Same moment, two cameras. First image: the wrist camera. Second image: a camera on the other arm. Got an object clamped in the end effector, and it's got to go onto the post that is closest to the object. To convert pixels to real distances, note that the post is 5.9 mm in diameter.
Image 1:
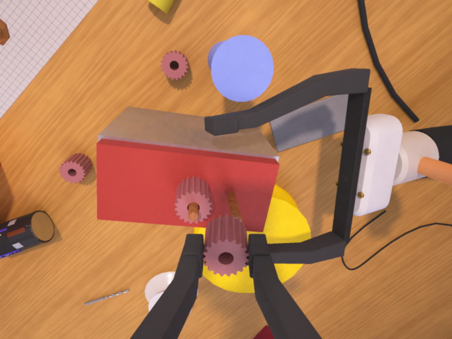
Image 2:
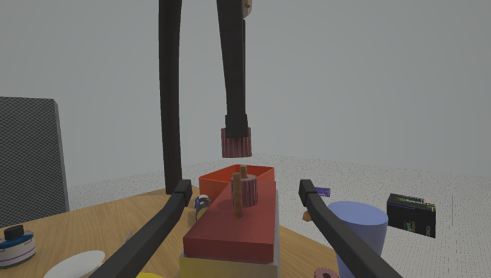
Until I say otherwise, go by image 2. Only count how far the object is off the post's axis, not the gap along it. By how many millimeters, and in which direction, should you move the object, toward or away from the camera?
7.5 mm toward the camera
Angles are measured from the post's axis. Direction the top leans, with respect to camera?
Away from the camera.
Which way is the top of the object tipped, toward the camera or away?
away
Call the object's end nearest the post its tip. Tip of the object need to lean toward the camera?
No
